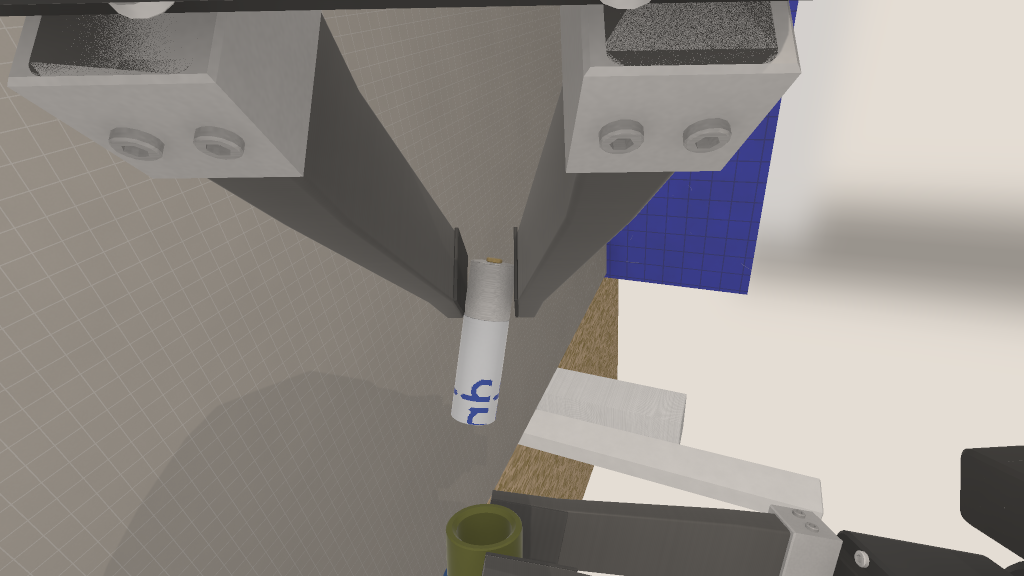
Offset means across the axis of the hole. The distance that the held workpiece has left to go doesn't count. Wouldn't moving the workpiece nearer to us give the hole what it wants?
Yes

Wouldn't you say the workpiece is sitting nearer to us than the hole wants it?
No

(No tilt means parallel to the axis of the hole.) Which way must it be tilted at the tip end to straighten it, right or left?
right

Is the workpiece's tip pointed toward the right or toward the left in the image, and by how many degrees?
Toward the left, 9°

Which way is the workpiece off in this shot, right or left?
It's off to the left.

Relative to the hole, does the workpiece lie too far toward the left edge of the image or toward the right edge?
It lies too far toward the left edge.
